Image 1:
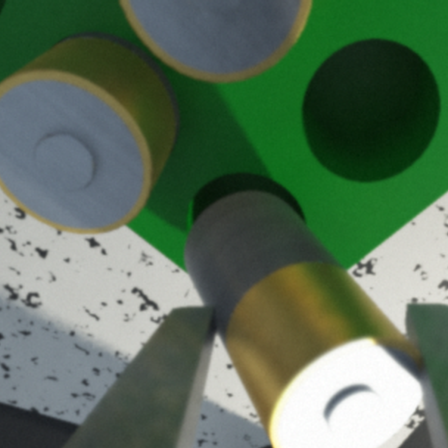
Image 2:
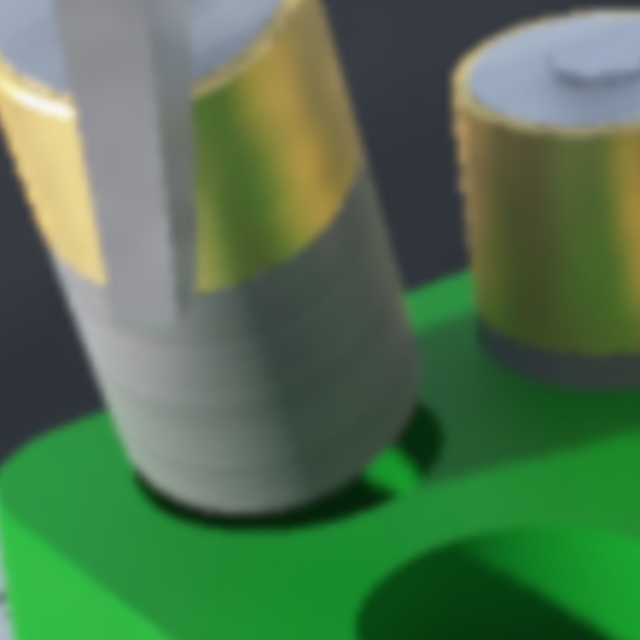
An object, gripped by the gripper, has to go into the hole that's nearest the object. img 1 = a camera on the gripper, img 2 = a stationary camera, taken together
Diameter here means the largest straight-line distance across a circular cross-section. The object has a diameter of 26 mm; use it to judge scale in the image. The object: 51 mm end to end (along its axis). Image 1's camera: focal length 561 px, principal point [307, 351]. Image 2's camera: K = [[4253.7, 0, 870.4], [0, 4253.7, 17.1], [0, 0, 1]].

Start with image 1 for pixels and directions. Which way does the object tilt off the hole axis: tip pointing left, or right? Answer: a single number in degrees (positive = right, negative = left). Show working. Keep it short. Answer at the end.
Tip at [244, 249]
50 mm back along its center line: [352, 409]
If it were straight, that would be at [216, 425]
The difference has a component of 132.2 px right
At about 6.78 px/mm, that's 132.2 / 6.78 = 19.5 mm
Its tail end leans asin(19.5 / 50) = 23° that way, so its tip points left
=> -23
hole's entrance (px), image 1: [246, 231]
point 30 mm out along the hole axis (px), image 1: [233, 312]
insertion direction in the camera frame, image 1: [0.00, -0.65, 0.76]
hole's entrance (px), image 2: [289, 453]
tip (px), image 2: [270, 390]
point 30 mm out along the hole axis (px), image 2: [249, 135]
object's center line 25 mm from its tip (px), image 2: [207, 198]
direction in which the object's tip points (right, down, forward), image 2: [0.10, 0.68, 0.73]
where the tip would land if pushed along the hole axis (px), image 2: [278, 453]
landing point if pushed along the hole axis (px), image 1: [247, 234]
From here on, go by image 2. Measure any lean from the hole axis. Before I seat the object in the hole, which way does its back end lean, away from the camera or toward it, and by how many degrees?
Toward the camera, by 22 degrees.
